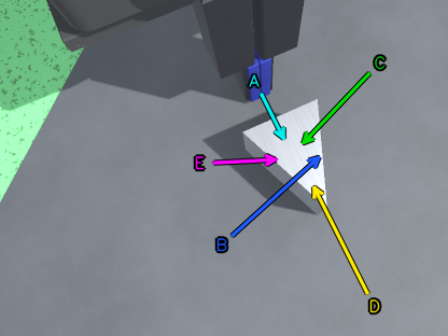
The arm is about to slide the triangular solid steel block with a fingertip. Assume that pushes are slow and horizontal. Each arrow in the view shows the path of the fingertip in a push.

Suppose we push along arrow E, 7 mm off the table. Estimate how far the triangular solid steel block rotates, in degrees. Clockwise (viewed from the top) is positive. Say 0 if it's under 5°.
22
